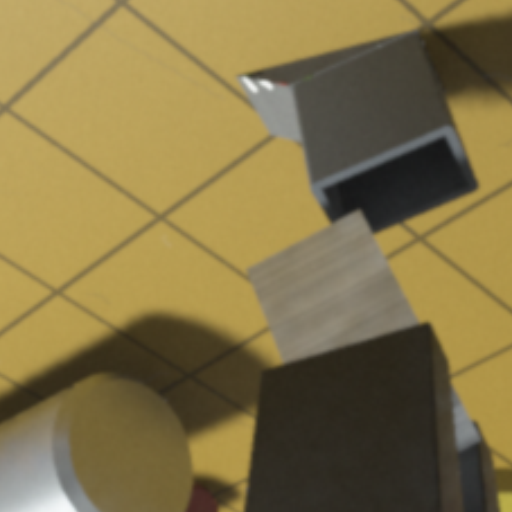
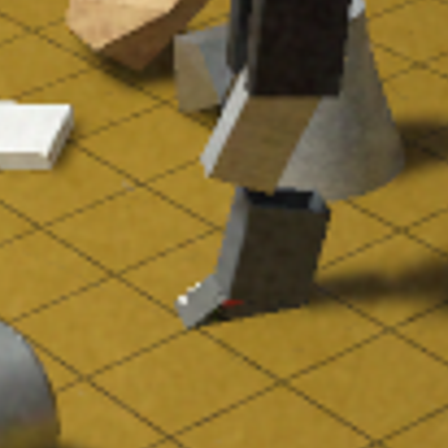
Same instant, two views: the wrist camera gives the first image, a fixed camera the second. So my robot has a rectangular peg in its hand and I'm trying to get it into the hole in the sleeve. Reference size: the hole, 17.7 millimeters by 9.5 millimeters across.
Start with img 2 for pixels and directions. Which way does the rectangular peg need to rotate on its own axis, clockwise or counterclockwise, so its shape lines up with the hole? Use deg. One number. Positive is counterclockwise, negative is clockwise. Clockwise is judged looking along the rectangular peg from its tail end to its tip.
2

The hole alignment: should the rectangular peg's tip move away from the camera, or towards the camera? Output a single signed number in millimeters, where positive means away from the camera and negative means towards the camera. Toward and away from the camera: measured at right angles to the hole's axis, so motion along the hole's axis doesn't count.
6.3

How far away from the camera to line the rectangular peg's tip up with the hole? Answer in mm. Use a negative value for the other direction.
6.3

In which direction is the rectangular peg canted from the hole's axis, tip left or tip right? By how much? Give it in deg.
11° left

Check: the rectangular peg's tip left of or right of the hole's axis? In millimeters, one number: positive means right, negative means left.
-11.7

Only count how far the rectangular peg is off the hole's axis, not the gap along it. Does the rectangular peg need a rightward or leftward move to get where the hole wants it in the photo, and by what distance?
Rightward, 11.7 mm

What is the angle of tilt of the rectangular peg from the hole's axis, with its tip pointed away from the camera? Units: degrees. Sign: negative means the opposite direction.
3
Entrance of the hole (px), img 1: (396,187)
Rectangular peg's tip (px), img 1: (314,258)
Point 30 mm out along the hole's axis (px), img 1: (442,348)
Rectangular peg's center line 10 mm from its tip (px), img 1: (338,311)
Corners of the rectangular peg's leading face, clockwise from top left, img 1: (245,269), (359,209), (379,247), (270,305)
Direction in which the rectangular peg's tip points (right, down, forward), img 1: [-0.37, -0.62, 0.70]
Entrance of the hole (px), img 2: (284,198)
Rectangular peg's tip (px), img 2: (236,176)
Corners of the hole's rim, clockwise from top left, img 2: (242,185), (313,191), (326,210), (253,204)
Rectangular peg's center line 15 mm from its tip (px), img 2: (263,122)
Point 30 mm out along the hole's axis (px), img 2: (315,80)
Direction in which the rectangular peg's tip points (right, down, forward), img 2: [-0.36, 0.81, 0.45]
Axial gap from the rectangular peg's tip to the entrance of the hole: 5.2 mm
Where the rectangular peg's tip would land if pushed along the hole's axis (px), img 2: (231,196)
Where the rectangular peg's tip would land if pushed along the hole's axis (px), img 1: (309,233)

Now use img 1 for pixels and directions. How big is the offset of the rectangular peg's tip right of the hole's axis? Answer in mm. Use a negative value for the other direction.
-12.6

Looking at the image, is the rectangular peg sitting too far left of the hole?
Yes

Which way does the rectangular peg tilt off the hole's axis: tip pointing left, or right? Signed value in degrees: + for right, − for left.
-10

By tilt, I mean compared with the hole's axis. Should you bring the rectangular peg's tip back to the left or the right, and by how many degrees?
The right, 10°

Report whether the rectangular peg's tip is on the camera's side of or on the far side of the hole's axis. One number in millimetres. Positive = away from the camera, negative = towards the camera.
4.2
